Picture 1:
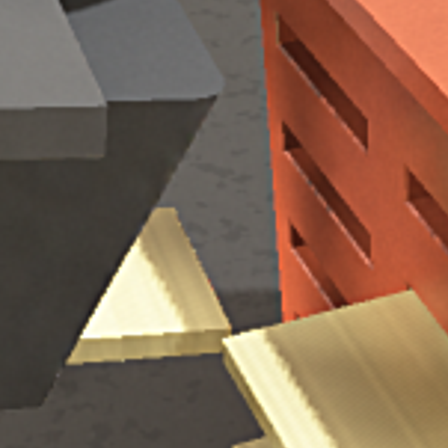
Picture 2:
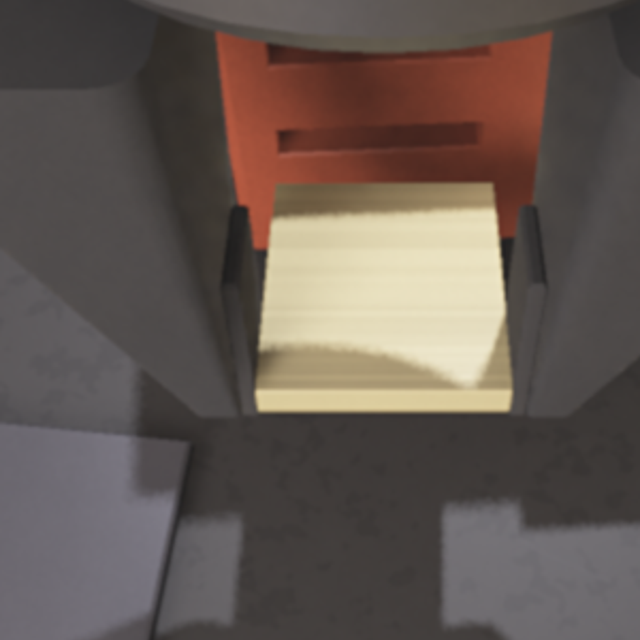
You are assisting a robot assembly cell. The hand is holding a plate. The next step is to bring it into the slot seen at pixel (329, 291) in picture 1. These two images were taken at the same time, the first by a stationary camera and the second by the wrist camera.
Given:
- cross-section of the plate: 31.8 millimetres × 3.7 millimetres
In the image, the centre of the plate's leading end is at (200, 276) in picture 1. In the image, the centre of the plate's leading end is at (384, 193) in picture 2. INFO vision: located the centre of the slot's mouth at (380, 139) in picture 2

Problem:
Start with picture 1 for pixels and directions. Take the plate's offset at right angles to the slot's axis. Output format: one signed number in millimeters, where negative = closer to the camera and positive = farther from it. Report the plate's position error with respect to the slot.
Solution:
-4

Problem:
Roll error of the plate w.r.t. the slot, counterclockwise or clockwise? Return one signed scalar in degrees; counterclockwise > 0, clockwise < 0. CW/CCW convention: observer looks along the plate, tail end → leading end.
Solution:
0

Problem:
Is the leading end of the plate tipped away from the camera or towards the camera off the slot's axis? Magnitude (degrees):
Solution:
3 deg away

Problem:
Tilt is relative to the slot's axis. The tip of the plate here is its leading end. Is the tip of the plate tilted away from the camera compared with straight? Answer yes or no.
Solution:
yes
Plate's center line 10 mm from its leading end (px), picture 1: (129, 280)
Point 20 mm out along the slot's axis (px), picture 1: (198, 325)
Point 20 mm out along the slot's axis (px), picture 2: (387, 235)
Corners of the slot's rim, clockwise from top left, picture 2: (277, 131), (481, 123), (479, 146), (280, 155)
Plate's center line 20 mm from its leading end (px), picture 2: (384, 285)
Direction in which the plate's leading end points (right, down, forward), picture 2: [0.00, -0.84, 0.55]
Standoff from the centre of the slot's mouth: 19 mm
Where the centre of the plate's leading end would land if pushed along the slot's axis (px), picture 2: (376, 100)
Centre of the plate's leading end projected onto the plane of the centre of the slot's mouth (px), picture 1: (326, 245)
